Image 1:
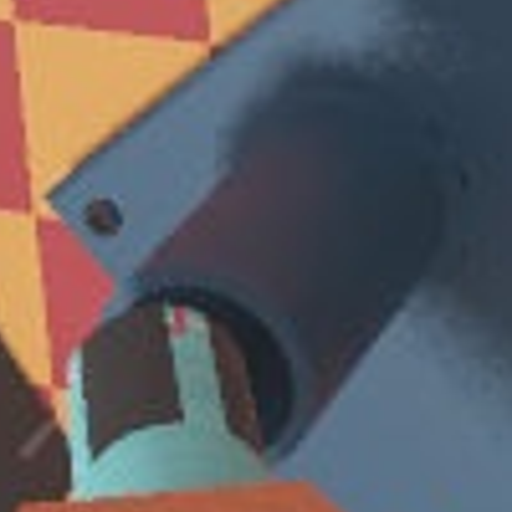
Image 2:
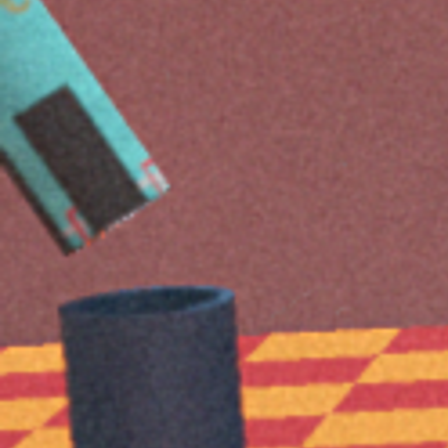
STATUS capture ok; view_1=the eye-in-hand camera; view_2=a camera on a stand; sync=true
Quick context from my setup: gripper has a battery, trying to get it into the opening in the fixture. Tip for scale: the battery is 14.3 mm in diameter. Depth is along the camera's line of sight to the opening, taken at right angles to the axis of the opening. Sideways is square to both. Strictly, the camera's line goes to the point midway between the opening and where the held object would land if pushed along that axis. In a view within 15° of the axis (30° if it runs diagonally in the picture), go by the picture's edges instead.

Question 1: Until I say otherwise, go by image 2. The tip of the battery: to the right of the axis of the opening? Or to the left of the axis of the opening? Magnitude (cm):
0.23 cm left
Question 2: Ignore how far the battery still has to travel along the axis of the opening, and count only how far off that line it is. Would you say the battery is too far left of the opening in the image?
Yes
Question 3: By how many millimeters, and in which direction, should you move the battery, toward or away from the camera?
5.1 mm away from the camera
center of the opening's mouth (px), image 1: (201, 374)
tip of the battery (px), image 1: (155, 381)
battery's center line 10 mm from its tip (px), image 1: (166, 453)
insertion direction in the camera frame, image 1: [0.47, -0.56, 0.68]
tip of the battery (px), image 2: (119, 224)
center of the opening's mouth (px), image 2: (146, 301)
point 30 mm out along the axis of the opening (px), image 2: (125, 49)
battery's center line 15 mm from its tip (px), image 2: (44, 116)
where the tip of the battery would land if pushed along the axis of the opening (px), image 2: (127, 310)
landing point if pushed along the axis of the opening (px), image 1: (209, 319)
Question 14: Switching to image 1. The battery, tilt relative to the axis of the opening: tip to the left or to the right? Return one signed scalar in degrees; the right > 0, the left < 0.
-25
